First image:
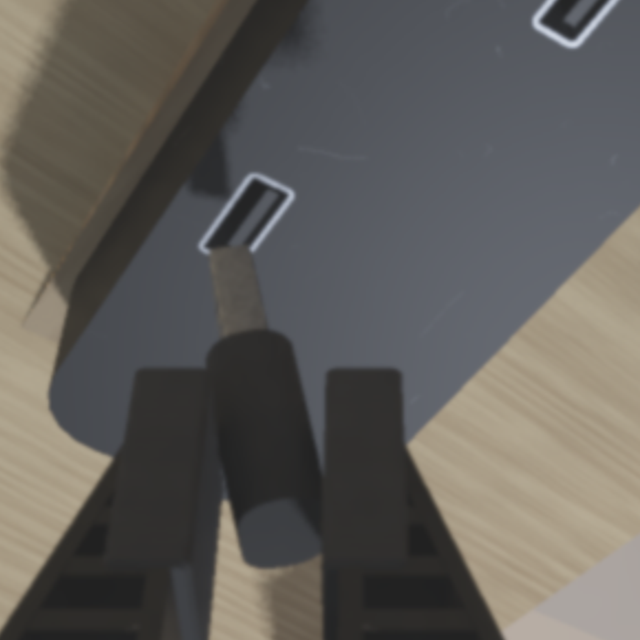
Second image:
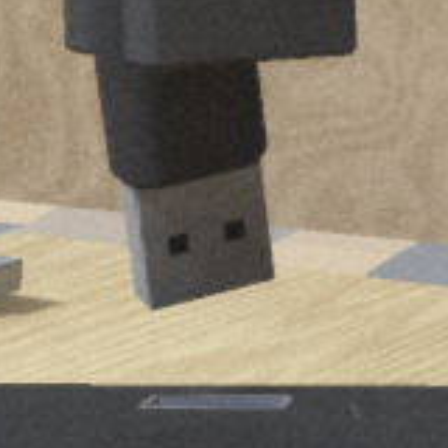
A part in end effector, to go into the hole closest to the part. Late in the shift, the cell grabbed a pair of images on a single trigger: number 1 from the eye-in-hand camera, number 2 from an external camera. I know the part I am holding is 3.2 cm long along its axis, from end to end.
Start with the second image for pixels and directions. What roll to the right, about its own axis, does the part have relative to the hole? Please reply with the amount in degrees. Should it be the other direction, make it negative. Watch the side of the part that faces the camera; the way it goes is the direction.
32
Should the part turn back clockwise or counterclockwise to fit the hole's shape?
clockwise
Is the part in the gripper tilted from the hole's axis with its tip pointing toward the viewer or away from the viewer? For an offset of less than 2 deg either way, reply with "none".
away
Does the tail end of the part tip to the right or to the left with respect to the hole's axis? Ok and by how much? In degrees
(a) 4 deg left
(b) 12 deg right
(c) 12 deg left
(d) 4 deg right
a
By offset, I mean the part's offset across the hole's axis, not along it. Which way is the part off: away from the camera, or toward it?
away
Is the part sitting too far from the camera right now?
Yes
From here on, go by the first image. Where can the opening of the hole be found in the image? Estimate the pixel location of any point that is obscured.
(245, 220)
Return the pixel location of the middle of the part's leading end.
(231, 280)
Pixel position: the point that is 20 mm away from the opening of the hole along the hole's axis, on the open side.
(234, 342)
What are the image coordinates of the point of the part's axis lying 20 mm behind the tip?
(263, 431)
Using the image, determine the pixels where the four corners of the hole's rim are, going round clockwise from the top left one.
(253, 174), (291, 193), (238, 264), (201, 247)
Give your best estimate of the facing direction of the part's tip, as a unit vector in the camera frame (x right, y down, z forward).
[-0.21, -0.76, 0.61]
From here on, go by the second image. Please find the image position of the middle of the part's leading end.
(205, 288)
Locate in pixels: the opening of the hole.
(215, 402)
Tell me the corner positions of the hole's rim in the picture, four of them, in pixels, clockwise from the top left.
(140, 407), (154, 396), (289, 397), (278, 408)
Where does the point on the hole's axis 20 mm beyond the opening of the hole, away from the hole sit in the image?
(205, 179)
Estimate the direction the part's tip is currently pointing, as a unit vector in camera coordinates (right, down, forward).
[0.13, 0.94, 0.33]
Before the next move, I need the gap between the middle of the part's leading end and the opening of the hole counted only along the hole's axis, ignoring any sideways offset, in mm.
10
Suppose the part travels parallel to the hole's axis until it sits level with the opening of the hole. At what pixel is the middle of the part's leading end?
(210, 401)
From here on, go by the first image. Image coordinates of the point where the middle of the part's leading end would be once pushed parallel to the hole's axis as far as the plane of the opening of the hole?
(237, 222)
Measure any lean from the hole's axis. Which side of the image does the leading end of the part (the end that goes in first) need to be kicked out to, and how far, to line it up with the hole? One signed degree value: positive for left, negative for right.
-13°
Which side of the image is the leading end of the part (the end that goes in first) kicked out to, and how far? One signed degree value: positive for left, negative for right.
13°
